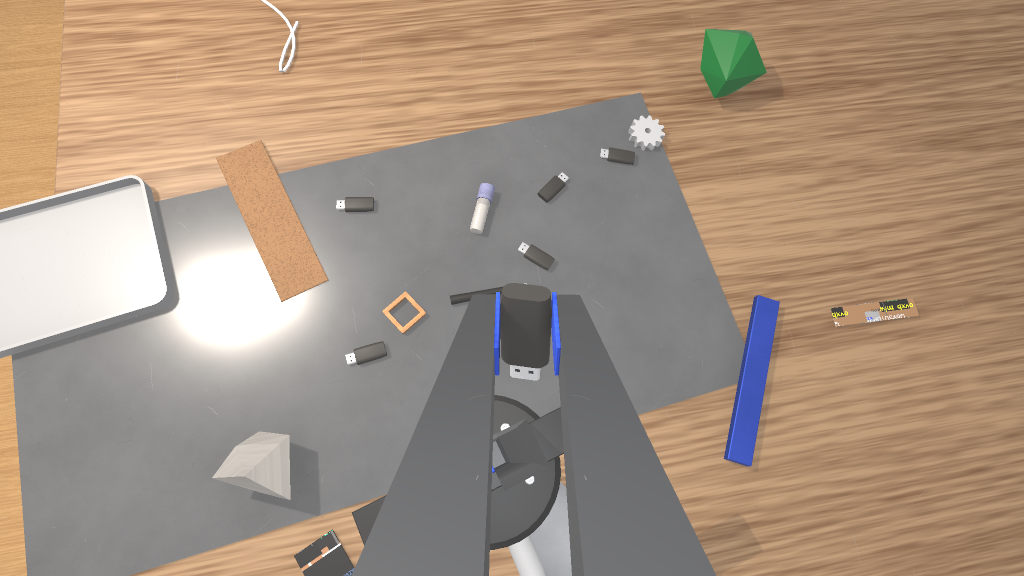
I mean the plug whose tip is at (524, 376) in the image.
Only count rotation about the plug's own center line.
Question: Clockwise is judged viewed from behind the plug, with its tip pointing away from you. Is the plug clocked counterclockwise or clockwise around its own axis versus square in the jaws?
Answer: clockwise
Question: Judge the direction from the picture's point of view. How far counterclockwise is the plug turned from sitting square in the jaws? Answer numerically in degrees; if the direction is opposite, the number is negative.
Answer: -10
